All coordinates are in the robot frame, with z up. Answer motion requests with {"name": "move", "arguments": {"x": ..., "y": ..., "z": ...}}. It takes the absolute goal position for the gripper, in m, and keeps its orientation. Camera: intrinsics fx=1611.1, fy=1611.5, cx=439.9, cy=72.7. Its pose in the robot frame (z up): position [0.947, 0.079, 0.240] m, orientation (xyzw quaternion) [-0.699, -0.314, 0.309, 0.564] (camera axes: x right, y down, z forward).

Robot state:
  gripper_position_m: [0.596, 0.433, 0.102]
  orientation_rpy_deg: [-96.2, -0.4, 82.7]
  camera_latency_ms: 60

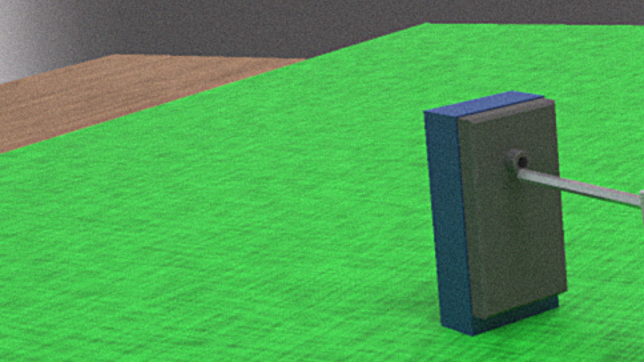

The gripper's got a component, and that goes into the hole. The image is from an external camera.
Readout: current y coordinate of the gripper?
0.433
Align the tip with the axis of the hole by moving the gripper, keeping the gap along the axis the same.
{"name": "move", "arguments": {"x": 0.596, "y": 0.435, "z": 0.106}}
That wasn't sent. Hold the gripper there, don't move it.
{"name": "move", "arguments": {"x": 0.596, "y": 0.433, "z": 0.102}}
